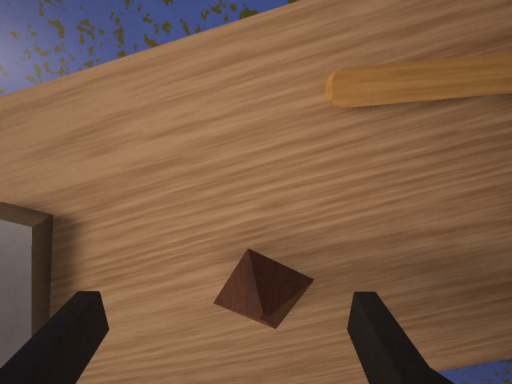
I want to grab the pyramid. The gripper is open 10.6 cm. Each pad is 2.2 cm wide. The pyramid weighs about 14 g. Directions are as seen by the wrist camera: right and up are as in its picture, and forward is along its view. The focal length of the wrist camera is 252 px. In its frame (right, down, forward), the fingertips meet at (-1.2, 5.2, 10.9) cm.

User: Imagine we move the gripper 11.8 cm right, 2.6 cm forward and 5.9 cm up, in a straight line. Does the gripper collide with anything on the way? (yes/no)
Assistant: no

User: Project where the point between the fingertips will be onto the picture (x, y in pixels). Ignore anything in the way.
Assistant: (453, 178)
